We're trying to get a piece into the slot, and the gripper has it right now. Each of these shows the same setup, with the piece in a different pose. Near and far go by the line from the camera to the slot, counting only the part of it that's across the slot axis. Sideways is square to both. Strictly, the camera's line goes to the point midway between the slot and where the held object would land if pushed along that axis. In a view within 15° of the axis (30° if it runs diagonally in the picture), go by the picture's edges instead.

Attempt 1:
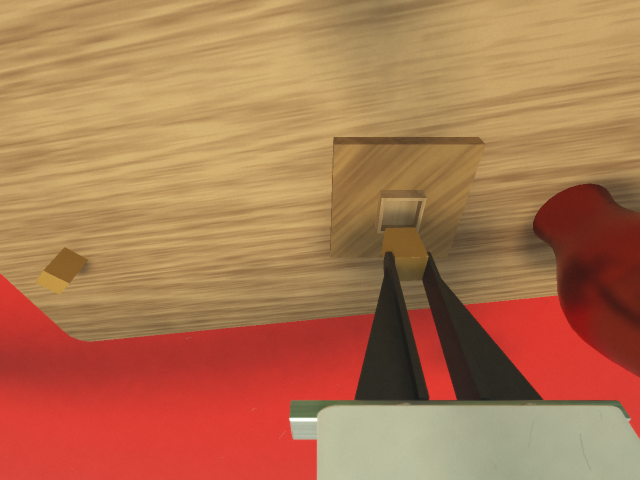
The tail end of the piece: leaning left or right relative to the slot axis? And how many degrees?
Right, 3°

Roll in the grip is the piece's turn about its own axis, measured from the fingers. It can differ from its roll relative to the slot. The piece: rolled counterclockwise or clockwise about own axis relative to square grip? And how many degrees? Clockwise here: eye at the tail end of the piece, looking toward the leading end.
0°

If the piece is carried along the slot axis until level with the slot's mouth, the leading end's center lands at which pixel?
(393, 222)

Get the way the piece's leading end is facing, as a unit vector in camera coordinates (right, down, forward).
[-0.05, -0.65, 0.76]

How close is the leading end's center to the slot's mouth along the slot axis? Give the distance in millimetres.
14 mm

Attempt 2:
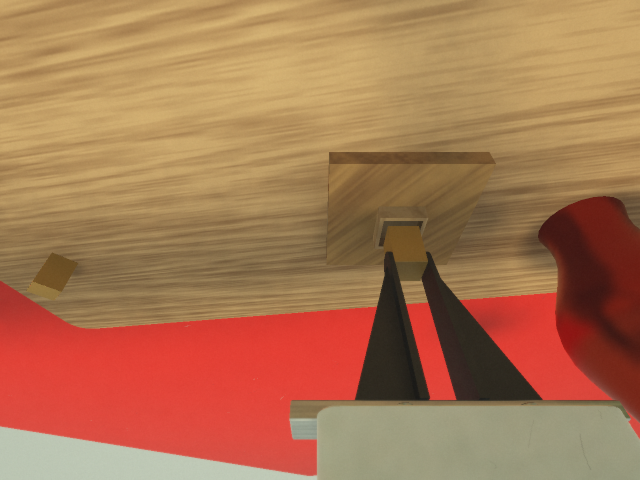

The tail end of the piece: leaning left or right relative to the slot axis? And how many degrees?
0°

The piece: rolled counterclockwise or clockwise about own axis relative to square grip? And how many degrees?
0°

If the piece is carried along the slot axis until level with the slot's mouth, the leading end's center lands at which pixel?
(399, 234)

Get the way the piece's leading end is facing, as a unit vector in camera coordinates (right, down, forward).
[0.00, -0.77, 0.63]

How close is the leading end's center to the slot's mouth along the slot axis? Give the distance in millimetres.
1 mm
